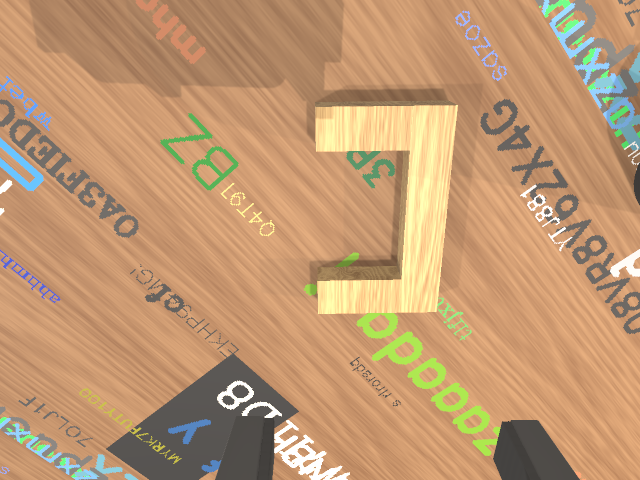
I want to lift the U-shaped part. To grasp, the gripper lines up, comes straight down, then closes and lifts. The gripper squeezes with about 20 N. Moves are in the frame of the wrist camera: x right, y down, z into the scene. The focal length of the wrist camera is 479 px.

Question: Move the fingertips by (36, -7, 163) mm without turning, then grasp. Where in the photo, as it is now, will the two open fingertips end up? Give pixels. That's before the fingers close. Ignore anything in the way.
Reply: (368, 302) and (453, 304)

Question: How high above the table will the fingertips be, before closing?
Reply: 8 mm

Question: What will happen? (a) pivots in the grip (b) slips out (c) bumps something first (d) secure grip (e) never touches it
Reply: c

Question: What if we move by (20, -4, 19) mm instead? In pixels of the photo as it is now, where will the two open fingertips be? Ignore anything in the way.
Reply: (363, 389) and (550, 392)

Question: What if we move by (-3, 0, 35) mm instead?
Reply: (276, 385) and (441, 388)

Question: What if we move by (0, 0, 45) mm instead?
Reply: (288, 375) and (442, 377)
